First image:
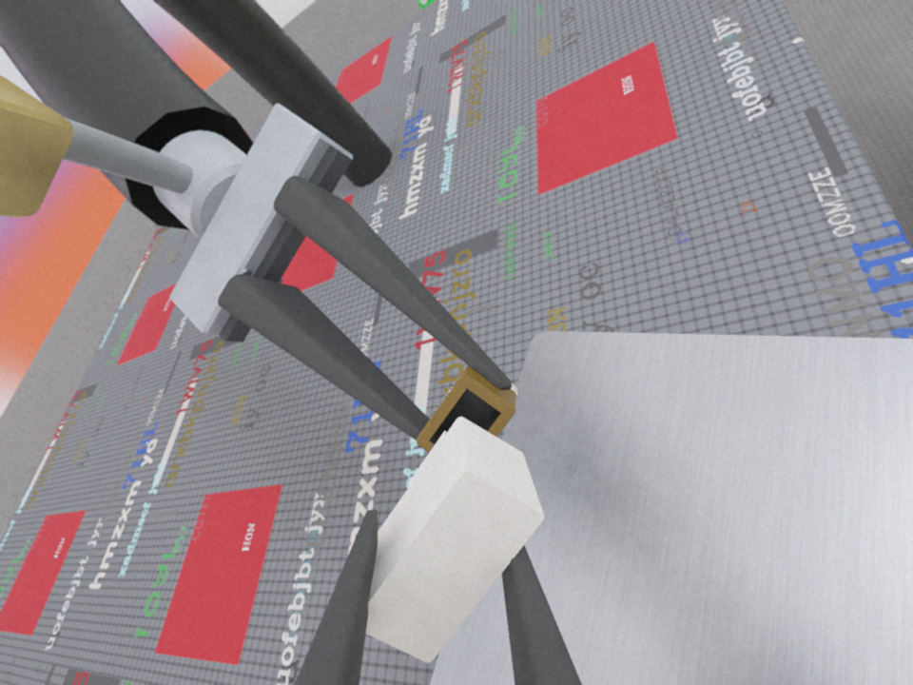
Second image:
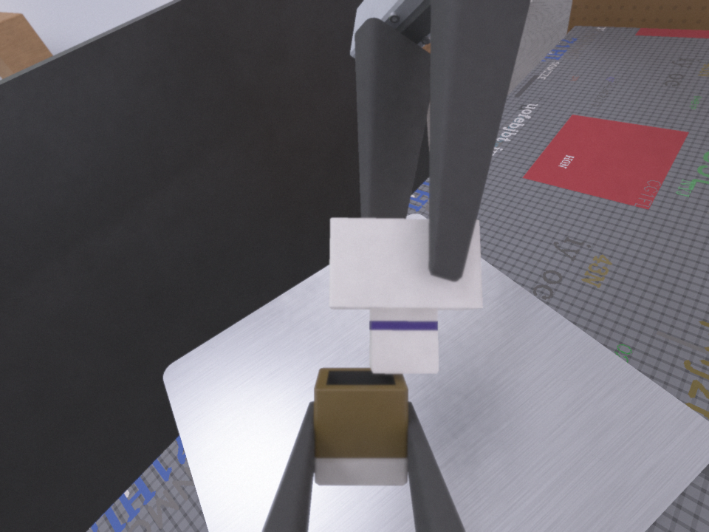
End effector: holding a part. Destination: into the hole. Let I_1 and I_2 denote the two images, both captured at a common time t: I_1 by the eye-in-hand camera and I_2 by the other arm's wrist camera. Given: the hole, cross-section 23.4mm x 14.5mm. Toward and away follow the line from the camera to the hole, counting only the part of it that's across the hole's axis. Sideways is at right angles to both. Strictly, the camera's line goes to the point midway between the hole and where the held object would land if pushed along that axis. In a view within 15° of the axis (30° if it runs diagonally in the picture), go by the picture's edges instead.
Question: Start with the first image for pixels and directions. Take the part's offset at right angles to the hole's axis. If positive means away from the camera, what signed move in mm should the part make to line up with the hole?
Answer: -15.0 mm
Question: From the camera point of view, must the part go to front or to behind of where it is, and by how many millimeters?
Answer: To front, 15.0 mm
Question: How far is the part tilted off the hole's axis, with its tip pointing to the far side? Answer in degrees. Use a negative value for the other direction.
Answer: -3
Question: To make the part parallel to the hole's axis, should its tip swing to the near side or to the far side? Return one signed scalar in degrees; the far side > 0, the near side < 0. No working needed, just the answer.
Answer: 3
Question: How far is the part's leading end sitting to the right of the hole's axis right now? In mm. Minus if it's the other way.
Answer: -1.6
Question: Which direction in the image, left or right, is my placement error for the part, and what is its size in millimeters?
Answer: Left, 1.6 mm
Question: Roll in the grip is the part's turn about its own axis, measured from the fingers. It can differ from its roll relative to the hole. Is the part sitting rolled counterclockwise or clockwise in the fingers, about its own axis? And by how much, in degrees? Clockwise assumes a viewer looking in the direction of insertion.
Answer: 31 deg clockwise
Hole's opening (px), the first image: (464, 426)
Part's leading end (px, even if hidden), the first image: (443, 464)
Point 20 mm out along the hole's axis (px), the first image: (456, 447)
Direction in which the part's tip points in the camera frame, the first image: [-0.04, -0.27, 0.96]
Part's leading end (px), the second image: (402, 371)
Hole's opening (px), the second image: (360, 377)
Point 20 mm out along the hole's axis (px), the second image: (360, 321)
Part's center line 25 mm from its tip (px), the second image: (401, 300)
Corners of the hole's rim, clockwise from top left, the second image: (328, 370), (391, 370), (396, 385), (325, 385)
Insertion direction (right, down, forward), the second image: [0.00, 1.00, 0.07]
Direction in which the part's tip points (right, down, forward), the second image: [-0.01, 0.99, -0.15]
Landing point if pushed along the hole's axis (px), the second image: (402, 375)
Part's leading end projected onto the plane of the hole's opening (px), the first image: (444, 462)
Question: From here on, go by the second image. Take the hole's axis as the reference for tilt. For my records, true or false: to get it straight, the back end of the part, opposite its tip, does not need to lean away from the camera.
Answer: True
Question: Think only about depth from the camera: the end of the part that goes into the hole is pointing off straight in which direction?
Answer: Toward the camera
